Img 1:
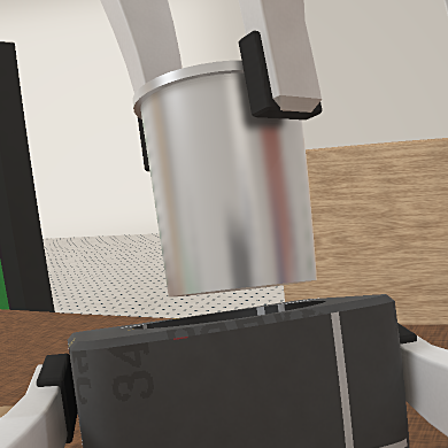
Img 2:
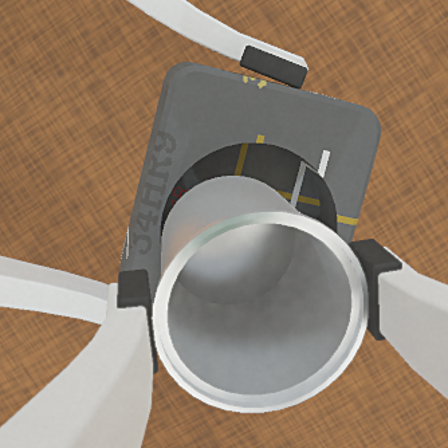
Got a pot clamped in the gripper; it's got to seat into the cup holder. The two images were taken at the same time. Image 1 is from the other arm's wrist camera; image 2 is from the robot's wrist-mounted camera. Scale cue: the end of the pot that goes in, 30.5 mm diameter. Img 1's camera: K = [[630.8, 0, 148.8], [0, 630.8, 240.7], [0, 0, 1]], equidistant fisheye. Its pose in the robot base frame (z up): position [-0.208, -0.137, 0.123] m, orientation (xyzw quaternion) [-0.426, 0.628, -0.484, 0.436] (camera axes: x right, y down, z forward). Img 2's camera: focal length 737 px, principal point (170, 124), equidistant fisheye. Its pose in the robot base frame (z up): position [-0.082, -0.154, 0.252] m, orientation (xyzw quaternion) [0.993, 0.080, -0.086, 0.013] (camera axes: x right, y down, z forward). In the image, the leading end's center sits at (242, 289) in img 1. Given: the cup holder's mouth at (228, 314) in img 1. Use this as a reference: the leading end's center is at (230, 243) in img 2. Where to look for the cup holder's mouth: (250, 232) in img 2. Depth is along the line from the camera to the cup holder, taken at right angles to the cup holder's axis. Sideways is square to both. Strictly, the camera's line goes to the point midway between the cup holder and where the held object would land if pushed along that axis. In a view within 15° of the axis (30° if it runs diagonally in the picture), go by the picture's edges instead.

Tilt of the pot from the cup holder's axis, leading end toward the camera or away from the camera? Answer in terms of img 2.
toward
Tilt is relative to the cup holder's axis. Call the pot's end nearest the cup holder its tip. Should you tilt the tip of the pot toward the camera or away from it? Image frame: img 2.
away
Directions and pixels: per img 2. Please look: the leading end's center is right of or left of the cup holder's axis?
left
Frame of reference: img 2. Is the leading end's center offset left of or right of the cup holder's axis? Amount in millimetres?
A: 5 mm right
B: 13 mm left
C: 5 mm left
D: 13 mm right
C
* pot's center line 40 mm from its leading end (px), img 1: (219, 101)
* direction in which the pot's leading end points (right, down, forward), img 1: [0.10, 0.99, -0.11]
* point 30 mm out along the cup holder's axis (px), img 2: (275, 271)
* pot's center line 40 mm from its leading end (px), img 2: (261, 313)
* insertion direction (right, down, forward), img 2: [-0.05, -0.11, 0.99]
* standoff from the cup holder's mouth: 5 mm
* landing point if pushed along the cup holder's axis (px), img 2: (227, 237)
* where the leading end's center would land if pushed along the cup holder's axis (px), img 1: (245, 313)
